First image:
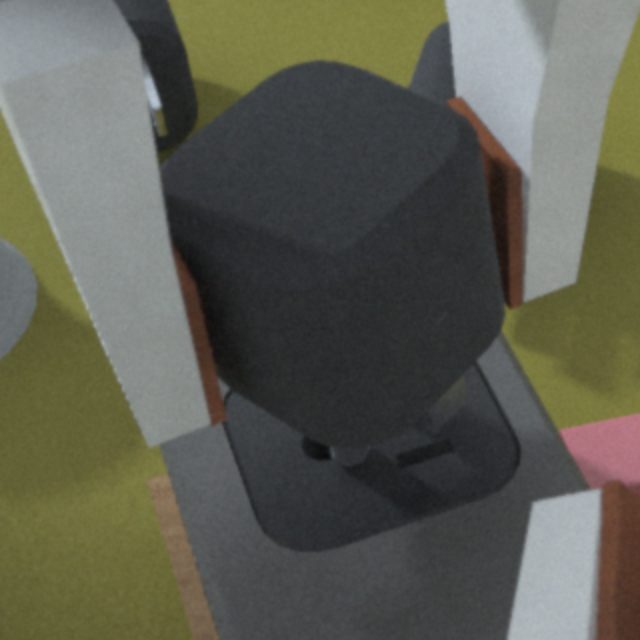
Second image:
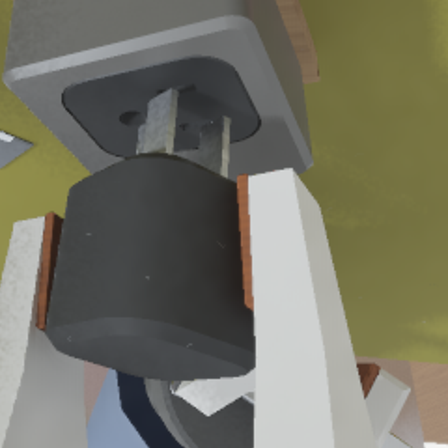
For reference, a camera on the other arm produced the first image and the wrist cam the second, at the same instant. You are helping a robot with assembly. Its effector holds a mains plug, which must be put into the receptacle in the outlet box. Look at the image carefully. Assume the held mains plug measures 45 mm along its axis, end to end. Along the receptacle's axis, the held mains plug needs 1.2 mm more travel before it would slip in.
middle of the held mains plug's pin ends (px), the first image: (382, 420)
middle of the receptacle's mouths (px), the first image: (368, 429)
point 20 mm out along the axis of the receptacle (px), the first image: (354, 319)
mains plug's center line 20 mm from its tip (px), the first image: (354, 314)
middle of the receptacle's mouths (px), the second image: (161, 113)
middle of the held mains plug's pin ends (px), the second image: (171, 117)
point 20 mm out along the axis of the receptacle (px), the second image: (162, 208)
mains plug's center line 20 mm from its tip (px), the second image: (162, 215)
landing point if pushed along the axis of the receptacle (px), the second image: (171, 112)
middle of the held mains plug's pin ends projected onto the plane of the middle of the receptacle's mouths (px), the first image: (383, 426)
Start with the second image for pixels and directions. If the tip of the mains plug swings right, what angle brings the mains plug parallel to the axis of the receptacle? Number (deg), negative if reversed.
-5
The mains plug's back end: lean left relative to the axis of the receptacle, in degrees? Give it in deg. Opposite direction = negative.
5
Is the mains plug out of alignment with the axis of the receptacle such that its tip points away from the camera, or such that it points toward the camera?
toward
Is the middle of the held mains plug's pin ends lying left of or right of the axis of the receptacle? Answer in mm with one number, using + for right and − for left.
2
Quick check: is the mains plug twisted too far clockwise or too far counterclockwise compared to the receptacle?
counterclockwise
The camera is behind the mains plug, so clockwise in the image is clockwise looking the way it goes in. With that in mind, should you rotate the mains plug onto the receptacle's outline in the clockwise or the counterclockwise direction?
Rotate it in the clockwise direction.
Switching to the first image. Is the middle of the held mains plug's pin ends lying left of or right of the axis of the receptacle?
right
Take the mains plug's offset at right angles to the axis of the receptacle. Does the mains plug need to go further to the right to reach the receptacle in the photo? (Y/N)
N
